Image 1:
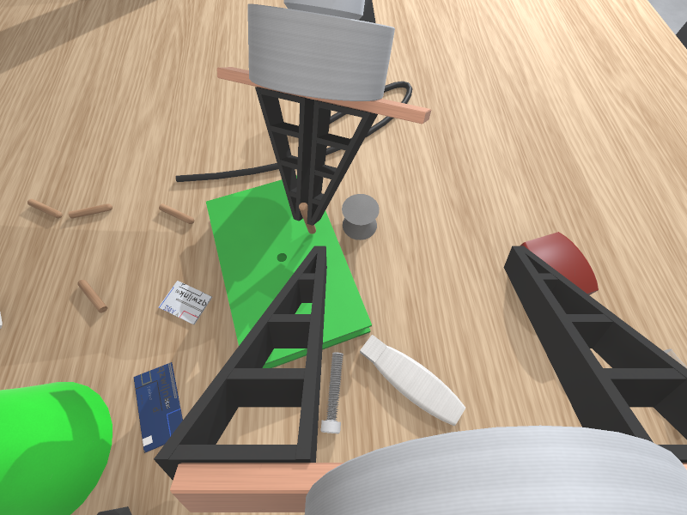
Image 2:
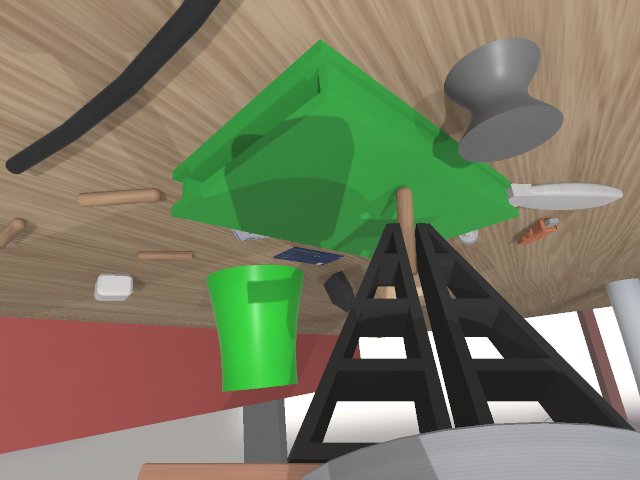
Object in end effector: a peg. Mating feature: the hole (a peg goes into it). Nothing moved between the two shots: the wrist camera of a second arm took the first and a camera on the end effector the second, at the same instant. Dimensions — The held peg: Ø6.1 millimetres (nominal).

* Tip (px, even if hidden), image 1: (312, 232)
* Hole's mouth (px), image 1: (281, 257)
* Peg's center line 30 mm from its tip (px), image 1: (304, 209)
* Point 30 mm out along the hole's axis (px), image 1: (274, 237)
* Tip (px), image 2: (403, 187)
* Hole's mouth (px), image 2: (366, 215)
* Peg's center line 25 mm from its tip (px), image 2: (407, 250)
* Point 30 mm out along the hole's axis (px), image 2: (375, 280)
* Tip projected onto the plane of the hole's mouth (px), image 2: (403, 185)
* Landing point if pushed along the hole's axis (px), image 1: (312, 232)

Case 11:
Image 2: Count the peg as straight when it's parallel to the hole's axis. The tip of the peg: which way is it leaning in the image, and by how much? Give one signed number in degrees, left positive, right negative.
-6°

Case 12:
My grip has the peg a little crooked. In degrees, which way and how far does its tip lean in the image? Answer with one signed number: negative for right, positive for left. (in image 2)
-6°

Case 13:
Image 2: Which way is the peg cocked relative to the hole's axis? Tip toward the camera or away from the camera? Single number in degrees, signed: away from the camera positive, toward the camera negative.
-1

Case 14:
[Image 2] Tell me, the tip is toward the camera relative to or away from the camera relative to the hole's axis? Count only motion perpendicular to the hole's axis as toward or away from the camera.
Toward

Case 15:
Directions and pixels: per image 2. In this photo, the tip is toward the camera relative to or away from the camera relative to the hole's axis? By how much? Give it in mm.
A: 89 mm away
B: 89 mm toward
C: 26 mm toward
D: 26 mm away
C
